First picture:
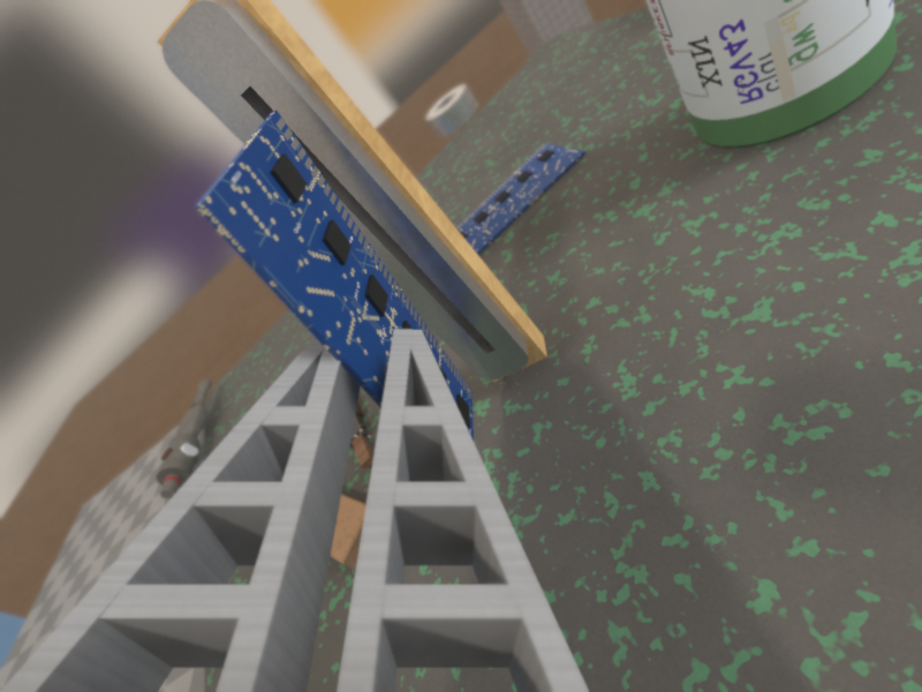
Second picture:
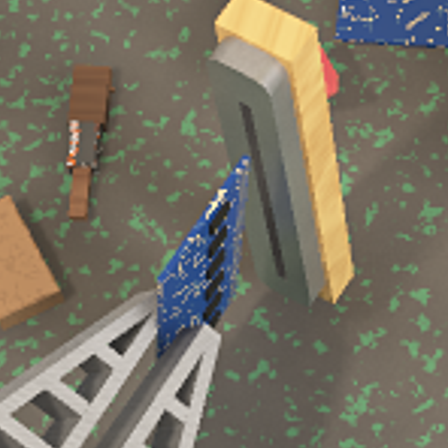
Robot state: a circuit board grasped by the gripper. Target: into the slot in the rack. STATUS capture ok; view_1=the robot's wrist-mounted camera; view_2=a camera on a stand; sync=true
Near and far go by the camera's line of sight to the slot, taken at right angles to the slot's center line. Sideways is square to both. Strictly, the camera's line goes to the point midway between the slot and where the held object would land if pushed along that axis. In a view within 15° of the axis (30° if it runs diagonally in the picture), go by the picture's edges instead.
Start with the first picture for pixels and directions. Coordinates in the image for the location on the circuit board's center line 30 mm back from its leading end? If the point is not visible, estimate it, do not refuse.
(379, 374)
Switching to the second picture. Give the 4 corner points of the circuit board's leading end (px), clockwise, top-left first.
(244, 157), (250, 160), (237, 290), (231, 287)
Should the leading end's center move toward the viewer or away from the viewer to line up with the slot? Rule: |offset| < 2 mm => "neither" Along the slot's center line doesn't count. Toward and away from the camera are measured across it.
toward
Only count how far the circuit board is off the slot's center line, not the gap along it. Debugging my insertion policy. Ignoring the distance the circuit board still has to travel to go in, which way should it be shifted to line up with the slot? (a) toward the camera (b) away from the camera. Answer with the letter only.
a
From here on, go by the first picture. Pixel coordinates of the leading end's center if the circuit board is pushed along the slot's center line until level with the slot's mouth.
(397, 263)
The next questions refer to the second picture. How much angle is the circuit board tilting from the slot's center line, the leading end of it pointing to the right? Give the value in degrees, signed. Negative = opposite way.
-1
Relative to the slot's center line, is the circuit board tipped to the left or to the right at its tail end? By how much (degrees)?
right, 1°
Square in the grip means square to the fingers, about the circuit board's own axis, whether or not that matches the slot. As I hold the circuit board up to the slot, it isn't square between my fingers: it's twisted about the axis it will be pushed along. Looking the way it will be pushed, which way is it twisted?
Counterclockwise
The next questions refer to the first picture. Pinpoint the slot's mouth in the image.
(393, 247)
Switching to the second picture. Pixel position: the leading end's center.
(240, 228)
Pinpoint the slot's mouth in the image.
(265, 197)
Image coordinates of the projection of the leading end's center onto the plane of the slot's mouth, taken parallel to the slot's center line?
(259, 201)
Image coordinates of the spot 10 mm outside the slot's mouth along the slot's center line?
(242, 229)
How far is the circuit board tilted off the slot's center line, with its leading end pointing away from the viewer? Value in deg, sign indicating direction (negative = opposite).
0
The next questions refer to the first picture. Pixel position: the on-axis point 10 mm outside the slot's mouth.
(388, 271)
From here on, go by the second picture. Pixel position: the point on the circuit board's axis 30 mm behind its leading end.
(172, 326)
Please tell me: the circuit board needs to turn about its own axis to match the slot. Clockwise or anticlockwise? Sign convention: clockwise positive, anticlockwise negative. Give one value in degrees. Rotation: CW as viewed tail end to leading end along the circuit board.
-10
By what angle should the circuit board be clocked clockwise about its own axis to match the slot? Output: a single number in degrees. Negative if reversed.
-10
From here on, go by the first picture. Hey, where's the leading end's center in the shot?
(394, 283)
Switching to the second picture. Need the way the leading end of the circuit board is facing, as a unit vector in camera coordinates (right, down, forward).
[0.49, -0.81, 0.33]
